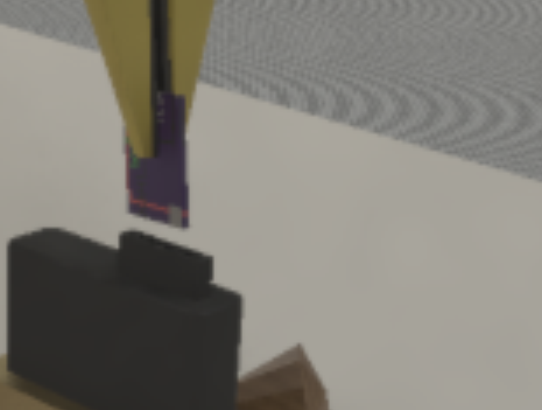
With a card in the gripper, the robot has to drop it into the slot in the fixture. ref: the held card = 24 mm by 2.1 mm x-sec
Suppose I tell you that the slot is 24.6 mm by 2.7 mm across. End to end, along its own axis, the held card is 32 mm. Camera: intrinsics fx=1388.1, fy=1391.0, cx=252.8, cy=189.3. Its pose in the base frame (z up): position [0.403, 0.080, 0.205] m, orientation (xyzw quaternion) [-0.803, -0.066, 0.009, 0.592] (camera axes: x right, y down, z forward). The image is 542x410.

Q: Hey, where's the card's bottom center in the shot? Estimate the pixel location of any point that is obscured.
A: (158, 220)
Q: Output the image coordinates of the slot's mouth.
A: (165, 244)
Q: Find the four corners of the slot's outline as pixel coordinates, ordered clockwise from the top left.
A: (125, 232), (133, 230), (206, 255), (199, 258)
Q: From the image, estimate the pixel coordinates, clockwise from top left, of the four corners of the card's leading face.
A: (127, 213), (135, 212), (189, 228), (182, 229)
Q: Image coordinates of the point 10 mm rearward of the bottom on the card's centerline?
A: (156, 180)
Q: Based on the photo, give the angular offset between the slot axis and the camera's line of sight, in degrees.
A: 70
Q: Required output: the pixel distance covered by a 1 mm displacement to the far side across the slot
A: 1.4
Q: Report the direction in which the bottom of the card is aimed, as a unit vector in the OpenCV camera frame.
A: [0.03, 0.98, 0.21]
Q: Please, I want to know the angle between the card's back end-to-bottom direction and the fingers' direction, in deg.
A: 0
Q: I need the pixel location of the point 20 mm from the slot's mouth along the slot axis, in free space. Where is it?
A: (169, 166)
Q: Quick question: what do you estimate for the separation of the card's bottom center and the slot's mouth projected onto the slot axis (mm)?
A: 6.8
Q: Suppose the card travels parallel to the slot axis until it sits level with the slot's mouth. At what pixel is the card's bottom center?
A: (156, 246)
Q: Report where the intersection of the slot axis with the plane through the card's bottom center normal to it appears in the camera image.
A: (166, 218)
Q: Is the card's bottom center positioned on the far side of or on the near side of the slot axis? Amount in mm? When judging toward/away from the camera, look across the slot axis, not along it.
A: Unclear from this view: probably between 5.0 mm to the near side and 6.0 mm to the far side. A closer look or another angle would help.
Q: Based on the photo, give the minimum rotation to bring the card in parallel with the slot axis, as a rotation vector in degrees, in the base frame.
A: [5, 6, 0]
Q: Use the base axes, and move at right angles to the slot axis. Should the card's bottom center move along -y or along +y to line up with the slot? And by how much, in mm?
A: Hard to tell from this view: probably between 3.0 mm -y and 8.0 mm +y. I'd look again from closer, or from another side.
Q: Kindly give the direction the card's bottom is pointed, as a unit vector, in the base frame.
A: [0.10, -0.09, -0.99]
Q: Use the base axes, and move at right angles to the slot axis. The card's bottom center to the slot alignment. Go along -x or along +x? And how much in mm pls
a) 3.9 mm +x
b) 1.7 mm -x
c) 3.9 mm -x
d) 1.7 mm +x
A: d
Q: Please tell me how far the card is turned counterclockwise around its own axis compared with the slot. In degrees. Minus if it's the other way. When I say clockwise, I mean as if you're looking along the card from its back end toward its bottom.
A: -14
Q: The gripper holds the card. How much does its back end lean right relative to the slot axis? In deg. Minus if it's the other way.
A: -5
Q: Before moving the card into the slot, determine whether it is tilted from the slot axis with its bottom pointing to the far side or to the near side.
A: Near side
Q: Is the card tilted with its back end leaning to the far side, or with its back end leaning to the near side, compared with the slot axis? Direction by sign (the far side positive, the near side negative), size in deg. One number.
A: 6
